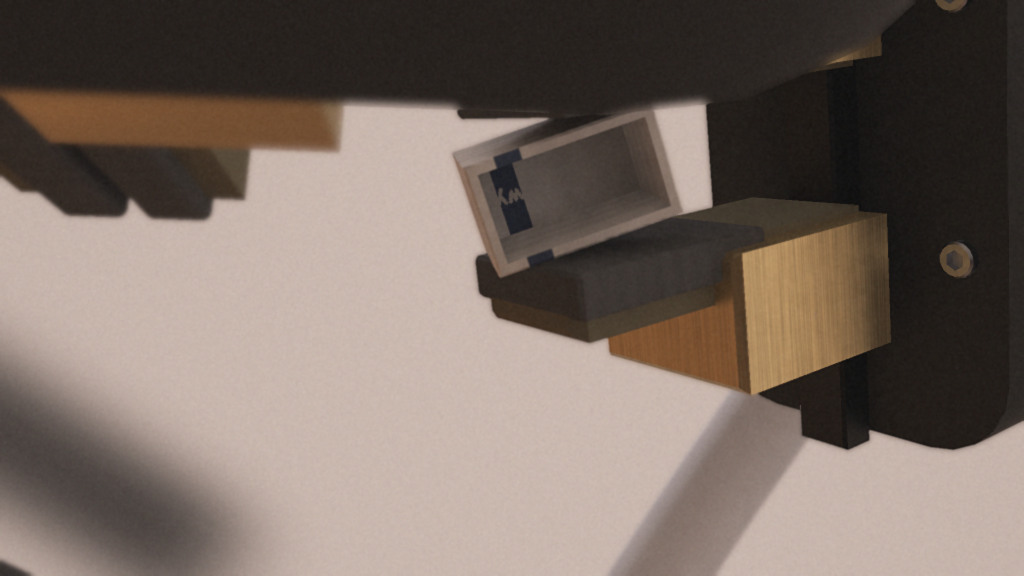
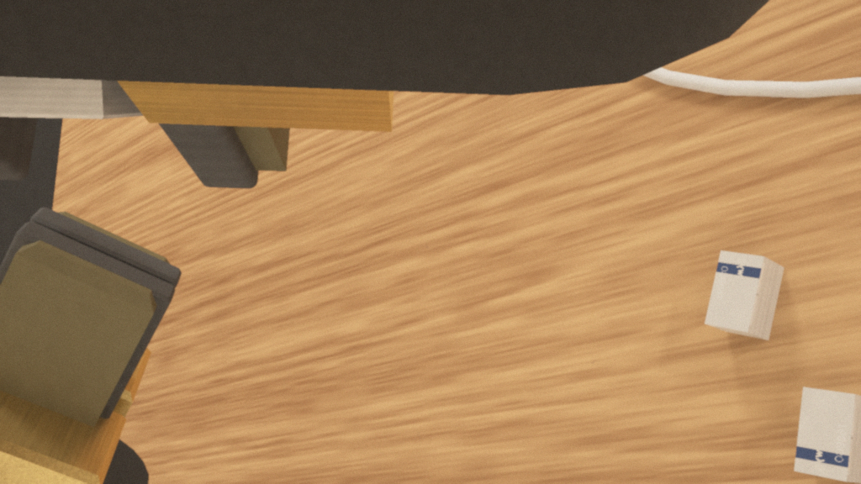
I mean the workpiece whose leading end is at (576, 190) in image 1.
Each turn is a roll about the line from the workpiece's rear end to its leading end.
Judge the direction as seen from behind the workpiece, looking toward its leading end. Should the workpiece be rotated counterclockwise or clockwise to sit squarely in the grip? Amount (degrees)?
counterclockwise, 12 degrees

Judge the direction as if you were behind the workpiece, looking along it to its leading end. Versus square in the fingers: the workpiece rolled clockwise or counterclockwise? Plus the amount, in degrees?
clockwise, 12 degrees

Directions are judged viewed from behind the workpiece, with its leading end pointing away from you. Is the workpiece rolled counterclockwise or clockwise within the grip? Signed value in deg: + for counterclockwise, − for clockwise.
-12

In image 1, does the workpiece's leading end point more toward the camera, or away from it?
toward
